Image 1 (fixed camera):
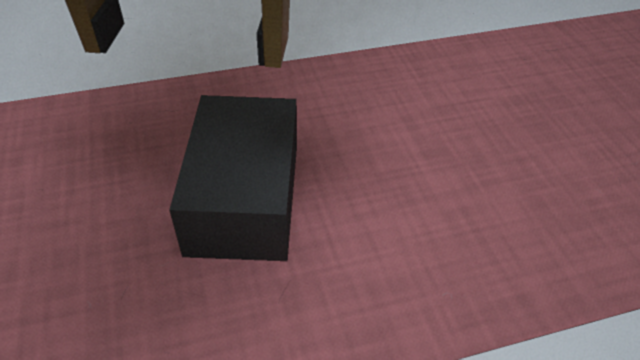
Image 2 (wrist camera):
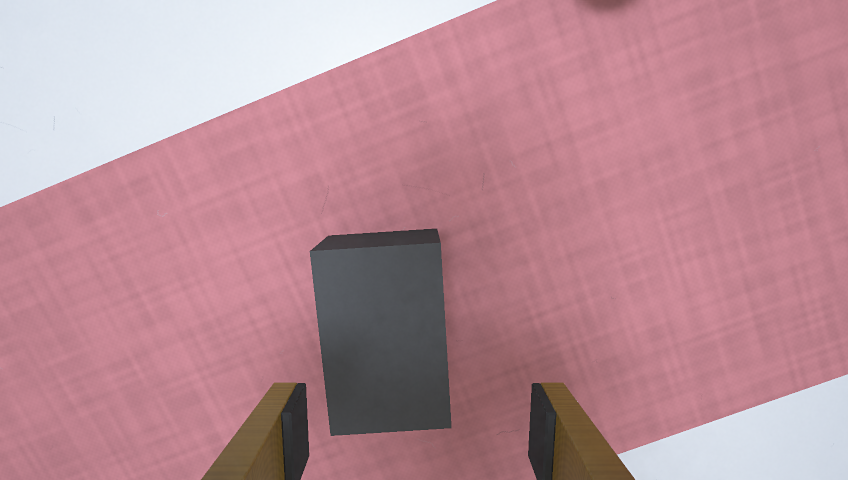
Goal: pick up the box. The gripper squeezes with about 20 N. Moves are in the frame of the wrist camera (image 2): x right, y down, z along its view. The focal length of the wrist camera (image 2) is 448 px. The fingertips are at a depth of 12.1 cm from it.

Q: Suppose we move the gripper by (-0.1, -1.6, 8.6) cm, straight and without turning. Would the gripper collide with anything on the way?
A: Yes
